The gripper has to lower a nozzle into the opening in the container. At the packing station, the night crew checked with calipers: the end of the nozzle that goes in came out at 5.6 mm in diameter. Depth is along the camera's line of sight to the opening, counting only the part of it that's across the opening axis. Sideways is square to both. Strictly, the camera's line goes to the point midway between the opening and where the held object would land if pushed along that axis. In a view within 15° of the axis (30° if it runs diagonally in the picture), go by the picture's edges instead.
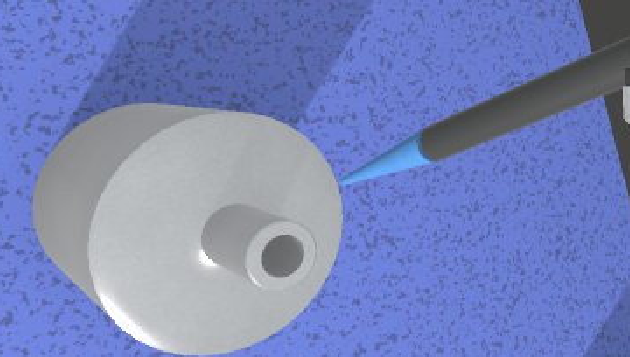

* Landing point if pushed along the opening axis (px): (304, 173)
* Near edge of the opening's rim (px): (263, 250)
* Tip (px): (342, 181)
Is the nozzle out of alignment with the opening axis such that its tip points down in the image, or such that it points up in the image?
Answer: Down
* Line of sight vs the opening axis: 23.6°
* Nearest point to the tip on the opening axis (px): (320, 271)
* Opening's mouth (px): (283, 255)
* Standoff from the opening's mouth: 17 mm
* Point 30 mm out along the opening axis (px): (353, 286)
